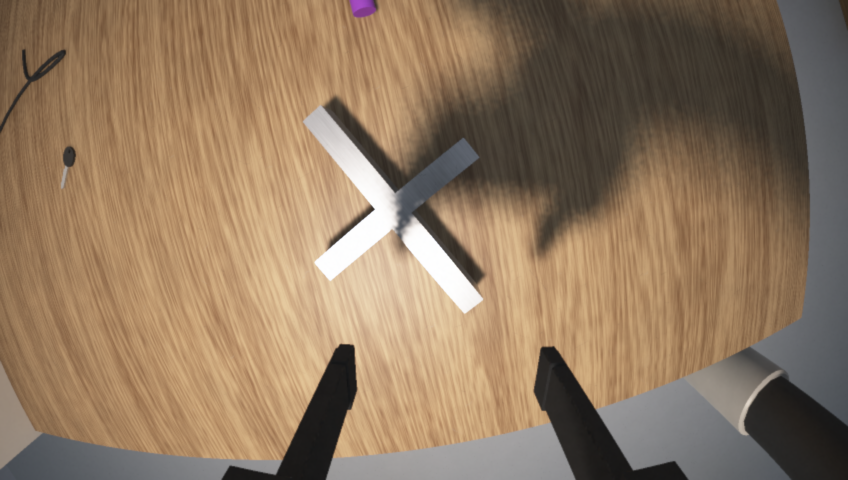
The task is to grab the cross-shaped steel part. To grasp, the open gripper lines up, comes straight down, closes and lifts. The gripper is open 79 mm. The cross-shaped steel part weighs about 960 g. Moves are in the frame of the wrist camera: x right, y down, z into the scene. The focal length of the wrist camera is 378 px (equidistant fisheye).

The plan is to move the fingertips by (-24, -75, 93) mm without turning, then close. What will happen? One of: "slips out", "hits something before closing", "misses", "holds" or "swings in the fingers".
holds

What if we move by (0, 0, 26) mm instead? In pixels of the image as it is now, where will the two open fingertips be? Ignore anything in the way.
(365, 351) and (523, 353)

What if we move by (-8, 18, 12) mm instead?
(345, 393) and (510, 396)

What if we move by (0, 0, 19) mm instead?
(363, 355) and (525, 357)

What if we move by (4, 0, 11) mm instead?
(368, 361) and (538, 362)

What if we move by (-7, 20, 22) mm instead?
(351, 389) and (507, 392)

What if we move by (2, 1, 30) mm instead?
(369, 351) and (523, 352)

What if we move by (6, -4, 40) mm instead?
(379, 336) and (526, 338)
